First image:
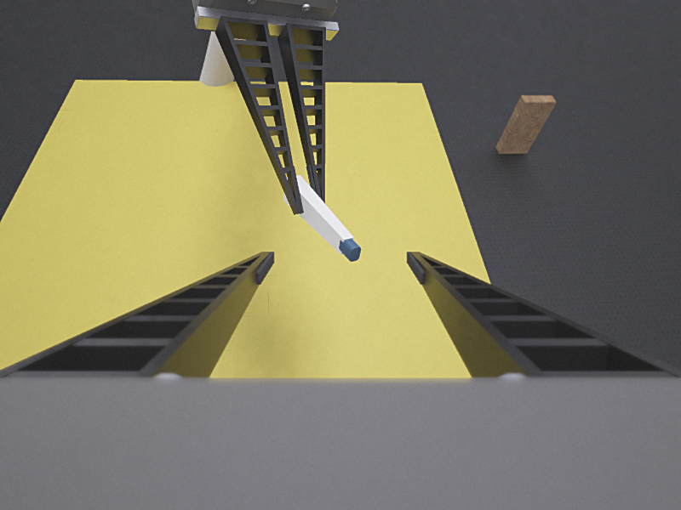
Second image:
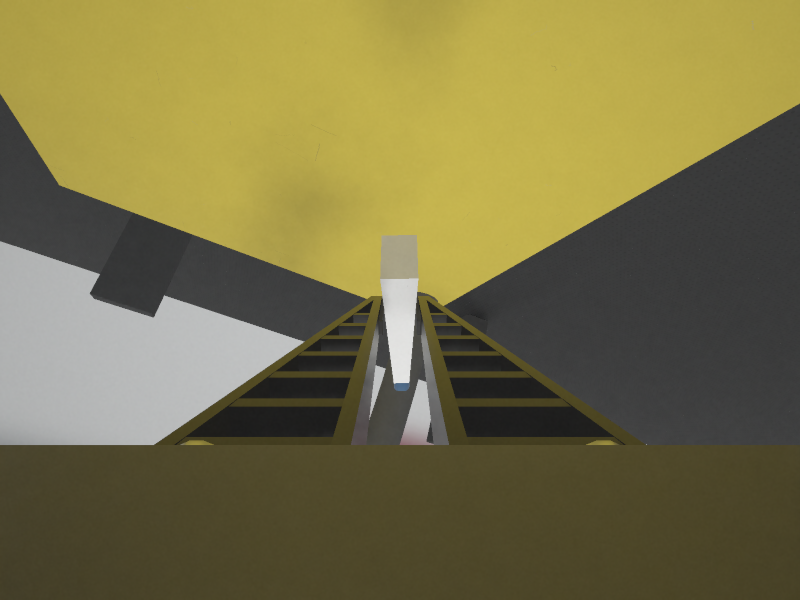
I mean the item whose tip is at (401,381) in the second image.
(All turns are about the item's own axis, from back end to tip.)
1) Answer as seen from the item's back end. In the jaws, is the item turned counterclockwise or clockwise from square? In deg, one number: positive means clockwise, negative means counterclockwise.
0
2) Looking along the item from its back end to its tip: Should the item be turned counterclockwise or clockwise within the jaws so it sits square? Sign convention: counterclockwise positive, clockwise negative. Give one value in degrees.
0
